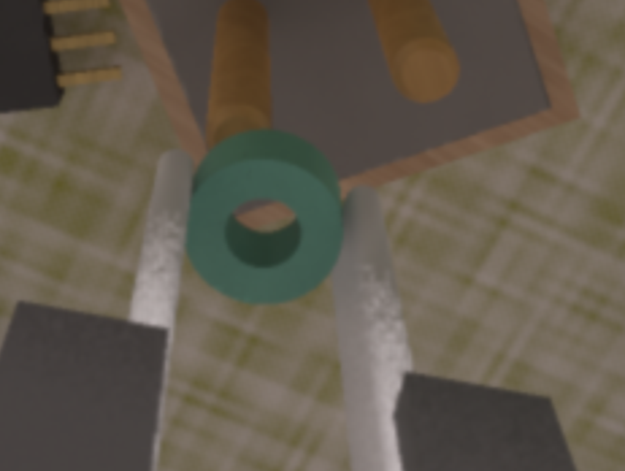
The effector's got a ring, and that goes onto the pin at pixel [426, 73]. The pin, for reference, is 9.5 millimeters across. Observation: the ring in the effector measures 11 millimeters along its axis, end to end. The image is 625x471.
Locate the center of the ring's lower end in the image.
(265, 198)

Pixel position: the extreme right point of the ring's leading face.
(340, 186)

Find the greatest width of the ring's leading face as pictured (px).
151 px

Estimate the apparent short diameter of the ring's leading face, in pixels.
137 px

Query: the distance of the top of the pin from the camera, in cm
17.6 cm

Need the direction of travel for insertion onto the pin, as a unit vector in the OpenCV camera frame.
[-0.01, -0.31, 0.95]

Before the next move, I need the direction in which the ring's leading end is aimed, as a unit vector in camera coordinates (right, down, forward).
[0.03, -0.31, 0.95]

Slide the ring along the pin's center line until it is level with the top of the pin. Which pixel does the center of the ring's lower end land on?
(265, 197)

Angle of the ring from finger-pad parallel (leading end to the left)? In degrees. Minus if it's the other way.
-2

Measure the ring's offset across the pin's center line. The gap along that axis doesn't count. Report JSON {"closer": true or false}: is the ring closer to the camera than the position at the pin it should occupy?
{"closer": false}

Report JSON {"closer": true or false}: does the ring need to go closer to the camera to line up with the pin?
{"closer": true}
